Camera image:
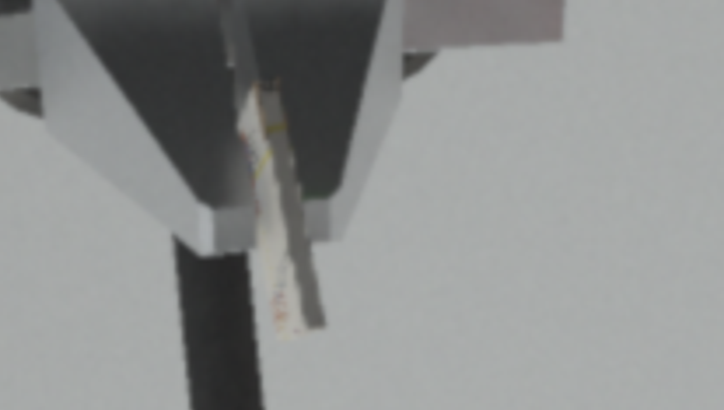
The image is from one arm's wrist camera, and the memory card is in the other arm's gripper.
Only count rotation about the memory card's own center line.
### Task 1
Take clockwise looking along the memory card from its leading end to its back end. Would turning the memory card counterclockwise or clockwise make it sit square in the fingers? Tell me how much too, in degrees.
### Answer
Clockwise, 6°
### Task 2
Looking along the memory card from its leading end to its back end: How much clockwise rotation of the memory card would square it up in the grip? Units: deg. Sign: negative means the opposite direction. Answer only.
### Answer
6
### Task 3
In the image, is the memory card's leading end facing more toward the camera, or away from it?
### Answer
Toward
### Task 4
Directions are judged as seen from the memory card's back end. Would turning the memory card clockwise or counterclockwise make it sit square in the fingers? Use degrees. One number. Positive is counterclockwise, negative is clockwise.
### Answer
6
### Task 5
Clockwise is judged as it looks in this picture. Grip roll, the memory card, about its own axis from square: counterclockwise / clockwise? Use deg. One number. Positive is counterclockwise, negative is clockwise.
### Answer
6
